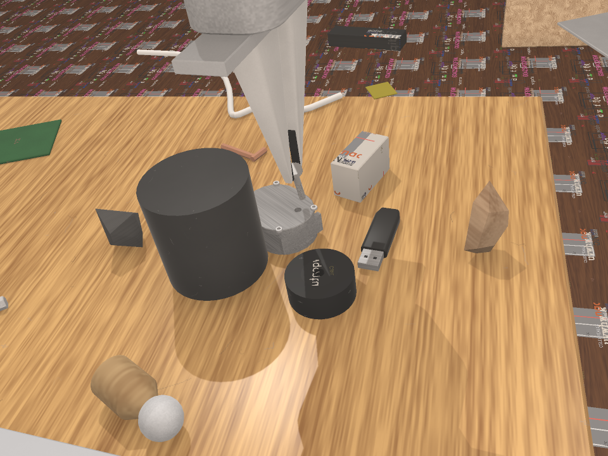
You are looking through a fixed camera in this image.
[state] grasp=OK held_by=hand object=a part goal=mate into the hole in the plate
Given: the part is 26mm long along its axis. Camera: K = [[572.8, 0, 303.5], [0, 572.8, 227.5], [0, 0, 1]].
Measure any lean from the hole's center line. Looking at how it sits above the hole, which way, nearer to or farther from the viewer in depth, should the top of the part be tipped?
Away from the viewer
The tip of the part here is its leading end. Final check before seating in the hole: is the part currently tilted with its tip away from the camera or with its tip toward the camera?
It is tilted with its tip 12° away from the camera.
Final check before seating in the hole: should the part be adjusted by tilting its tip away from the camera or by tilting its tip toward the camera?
It should be adjusted by tilting its tip 12° toward the camera.
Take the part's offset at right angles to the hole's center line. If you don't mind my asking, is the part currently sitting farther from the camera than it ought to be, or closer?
farther
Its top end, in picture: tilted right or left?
left
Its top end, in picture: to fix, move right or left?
right
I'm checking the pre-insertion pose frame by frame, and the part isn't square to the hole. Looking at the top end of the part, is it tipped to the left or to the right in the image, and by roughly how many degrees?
To the left, about 5°
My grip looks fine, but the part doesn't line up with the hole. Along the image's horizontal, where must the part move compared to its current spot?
To the left of it.
